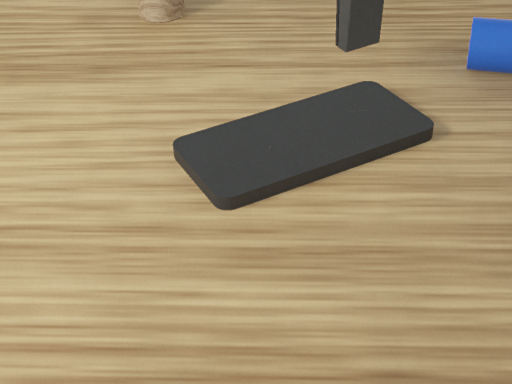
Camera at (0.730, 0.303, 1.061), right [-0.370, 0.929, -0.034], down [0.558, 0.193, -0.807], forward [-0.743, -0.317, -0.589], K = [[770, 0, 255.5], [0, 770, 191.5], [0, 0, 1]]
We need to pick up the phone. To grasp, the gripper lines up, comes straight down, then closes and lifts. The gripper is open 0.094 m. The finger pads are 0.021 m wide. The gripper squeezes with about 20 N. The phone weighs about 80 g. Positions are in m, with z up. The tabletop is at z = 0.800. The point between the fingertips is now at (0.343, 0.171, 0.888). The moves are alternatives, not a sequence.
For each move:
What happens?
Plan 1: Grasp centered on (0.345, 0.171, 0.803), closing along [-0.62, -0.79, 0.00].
It's held firmly, and lifts cleanly.
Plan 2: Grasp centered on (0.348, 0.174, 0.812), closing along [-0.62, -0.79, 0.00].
The fingers miss it, and close on air.
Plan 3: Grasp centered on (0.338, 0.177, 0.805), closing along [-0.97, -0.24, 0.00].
A finger hits the phone on the way in.
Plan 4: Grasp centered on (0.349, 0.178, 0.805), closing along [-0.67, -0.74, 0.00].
It's held firmly, and lifts cleanly.
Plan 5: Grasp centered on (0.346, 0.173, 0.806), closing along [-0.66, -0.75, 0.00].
It's held firmly, and lifts cleanly.
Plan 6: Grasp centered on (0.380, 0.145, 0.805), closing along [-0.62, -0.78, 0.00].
It's held firmly, and lifts cleanly.
